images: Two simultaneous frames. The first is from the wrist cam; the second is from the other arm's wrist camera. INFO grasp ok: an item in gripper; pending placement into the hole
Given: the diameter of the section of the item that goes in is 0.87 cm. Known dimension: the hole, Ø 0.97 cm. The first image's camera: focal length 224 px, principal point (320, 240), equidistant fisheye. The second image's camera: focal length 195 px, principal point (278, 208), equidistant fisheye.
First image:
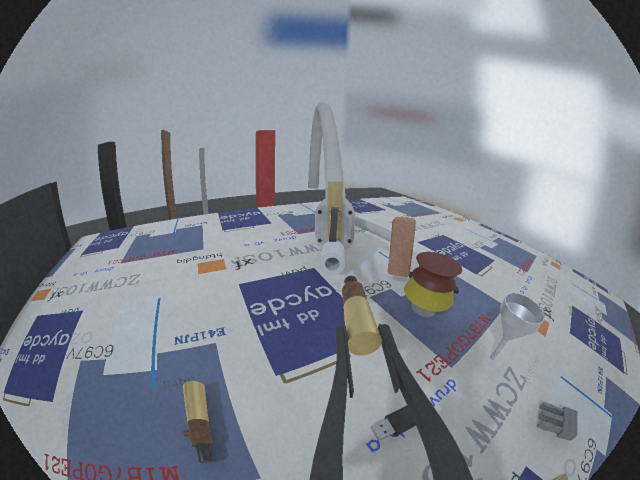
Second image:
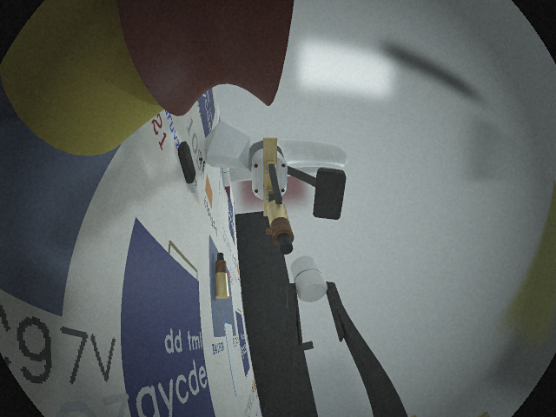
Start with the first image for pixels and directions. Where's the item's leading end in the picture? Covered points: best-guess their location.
(350, 280)
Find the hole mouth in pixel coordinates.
(332, 264)
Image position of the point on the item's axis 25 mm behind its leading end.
(355, 302)
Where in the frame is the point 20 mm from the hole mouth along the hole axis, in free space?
(331, 279)
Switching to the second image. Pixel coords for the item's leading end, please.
(286, 249)
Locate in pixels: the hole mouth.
(303, 266)
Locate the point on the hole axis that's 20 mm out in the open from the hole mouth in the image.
(297, 249)
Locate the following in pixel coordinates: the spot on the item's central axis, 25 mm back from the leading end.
(280, 228)
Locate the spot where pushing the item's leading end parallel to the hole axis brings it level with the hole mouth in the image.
(286, 251)
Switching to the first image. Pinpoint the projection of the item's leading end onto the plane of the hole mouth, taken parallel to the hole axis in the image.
(350, 279)
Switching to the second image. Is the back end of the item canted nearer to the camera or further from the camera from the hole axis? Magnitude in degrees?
nearer, 4.1°
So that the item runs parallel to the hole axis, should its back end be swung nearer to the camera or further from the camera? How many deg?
further, 4.1°
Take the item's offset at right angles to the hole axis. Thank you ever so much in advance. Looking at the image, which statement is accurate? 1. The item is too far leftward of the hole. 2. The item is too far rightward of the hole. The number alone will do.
1
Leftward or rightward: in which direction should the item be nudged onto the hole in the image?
Rightward
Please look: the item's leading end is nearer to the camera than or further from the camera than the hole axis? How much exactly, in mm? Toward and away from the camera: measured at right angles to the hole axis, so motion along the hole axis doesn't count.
nearer, 15.2 mm
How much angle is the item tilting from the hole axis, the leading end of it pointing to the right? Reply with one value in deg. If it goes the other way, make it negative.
-1.6
